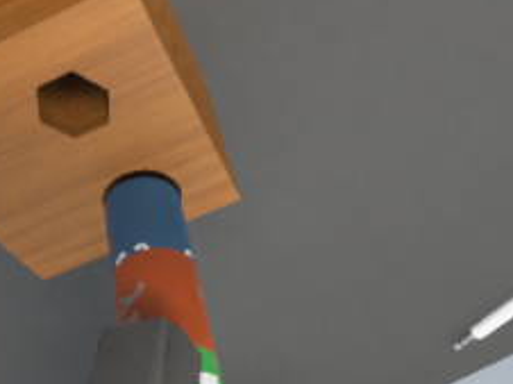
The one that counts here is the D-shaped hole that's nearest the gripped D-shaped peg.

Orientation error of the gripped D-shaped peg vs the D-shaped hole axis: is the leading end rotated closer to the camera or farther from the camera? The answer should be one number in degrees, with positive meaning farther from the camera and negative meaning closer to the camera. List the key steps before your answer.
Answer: If it were straight, the gripped D-shaped peg would be seen about 45° from end-on
It's seen about 45° from end-on
Its rear end leans 45 - 45 = 0°
Final answer: 0
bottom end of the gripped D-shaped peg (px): (143, 206)
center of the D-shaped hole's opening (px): (142, 200)
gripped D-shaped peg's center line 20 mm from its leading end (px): (157, 289)
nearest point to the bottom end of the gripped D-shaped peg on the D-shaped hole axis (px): (143, 206)
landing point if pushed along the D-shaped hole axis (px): (142, 200)
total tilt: 0°
